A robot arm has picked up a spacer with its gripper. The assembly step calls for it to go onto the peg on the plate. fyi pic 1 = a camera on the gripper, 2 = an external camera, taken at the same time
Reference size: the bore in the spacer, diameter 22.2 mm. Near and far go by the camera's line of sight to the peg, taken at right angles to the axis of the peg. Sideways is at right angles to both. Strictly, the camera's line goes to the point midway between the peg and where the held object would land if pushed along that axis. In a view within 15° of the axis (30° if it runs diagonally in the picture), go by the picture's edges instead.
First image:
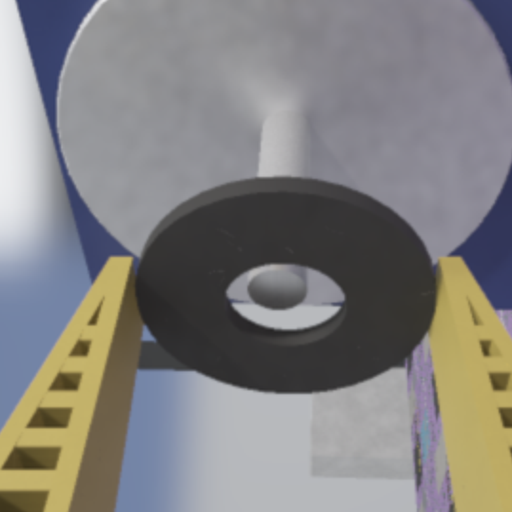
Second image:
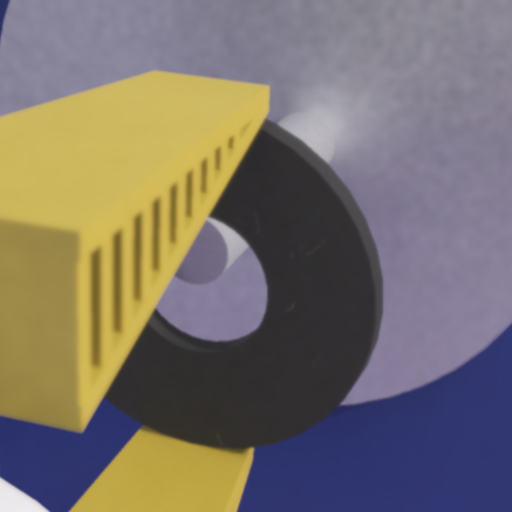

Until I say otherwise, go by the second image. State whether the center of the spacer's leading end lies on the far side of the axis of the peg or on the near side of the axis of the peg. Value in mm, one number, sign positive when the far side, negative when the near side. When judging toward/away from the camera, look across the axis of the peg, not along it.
-1

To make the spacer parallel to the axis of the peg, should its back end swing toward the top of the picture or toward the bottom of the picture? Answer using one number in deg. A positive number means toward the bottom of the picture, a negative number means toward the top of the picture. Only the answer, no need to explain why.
0
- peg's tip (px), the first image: [277, 290]
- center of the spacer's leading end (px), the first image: [286, 290]
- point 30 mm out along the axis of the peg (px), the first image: [269, 423]
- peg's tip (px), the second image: [192, 249]
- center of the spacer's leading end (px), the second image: [206, 273]
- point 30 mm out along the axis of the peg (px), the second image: [107, 331]
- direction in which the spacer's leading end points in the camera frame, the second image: [0.43, -0.35, 0.83]
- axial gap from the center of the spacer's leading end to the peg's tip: 3 mm
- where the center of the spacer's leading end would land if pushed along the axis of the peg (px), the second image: [214, 265]
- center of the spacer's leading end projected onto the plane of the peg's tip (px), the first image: [286, 277]
